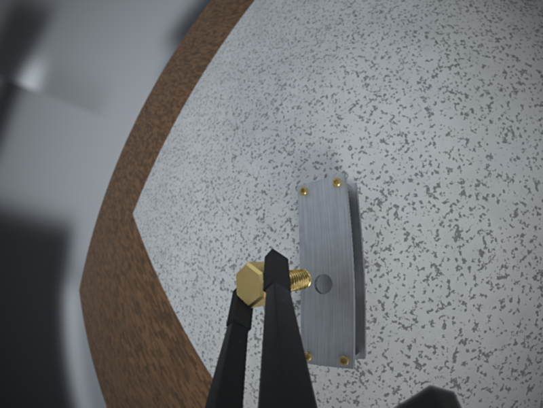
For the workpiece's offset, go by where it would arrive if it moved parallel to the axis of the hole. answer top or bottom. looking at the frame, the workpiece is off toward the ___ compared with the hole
top
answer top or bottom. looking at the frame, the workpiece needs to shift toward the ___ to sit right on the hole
bottom
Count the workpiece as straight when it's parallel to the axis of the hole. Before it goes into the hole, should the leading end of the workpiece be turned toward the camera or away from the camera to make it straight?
away
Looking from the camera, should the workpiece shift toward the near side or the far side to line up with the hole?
Near side
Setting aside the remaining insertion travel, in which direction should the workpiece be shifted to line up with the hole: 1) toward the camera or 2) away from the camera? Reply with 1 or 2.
1
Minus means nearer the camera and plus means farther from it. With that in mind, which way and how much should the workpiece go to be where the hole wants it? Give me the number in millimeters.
-2.8 mm
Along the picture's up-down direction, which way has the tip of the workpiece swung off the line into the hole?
Upward
